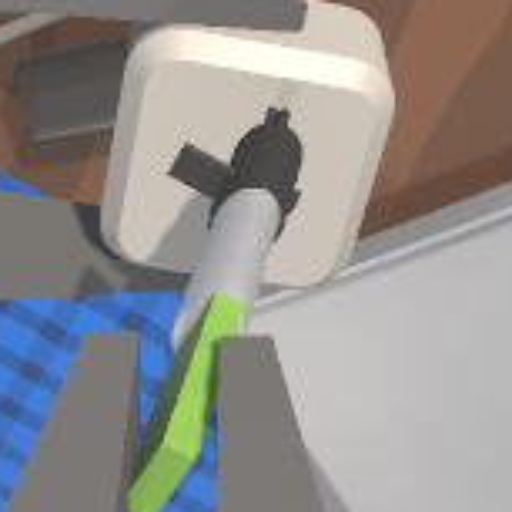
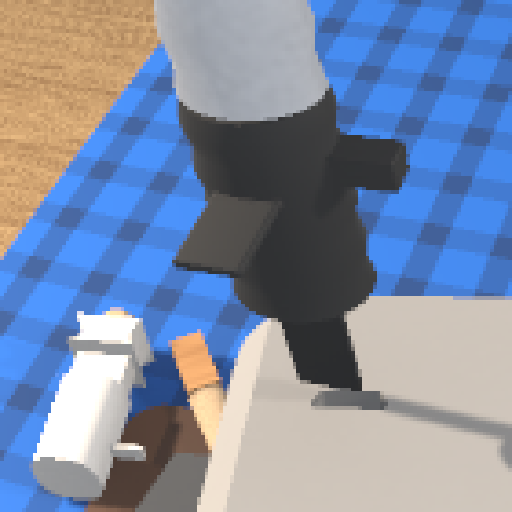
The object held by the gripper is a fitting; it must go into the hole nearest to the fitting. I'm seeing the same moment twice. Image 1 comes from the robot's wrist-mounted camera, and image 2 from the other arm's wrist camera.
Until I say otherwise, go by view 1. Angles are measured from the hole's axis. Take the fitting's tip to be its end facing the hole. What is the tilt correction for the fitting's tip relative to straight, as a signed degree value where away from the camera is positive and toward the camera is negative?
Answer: -8°

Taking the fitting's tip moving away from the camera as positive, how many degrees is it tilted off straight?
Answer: 8°

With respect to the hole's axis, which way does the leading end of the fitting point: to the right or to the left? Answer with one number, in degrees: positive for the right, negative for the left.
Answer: 9

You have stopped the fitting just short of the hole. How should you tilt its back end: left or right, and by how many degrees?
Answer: Right, 9°

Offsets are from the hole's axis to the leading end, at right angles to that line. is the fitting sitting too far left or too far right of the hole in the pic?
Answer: too far right

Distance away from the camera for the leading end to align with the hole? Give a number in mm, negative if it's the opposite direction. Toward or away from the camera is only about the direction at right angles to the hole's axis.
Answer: 1

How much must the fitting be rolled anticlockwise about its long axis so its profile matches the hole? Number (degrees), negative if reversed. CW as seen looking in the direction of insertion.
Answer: 16

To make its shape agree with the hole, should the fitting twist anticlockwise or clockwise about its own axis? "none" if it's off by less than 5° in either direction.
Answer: Anticlockwise
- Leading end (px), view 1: (279,124)
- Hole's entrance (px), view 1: (271,126)
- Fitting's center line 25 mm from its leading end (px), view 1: (243,230)
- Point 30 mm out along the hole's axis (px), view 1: (277,295)
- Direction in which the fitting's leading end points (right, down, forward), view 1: [0.17, -0.29, 0.94]
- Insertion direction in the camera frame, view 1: [0.01, -0.42, 0.91]
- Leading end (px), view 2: (332,380)
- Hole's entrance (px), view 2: (349,399)
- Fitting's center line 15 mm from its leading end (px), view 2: (284,211)
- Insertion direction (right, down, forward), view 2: [0.00, 0.90, 0.45]
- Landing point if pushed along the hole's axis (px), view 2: (334,392)
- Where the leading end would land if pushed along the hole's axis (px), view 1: (278,119)
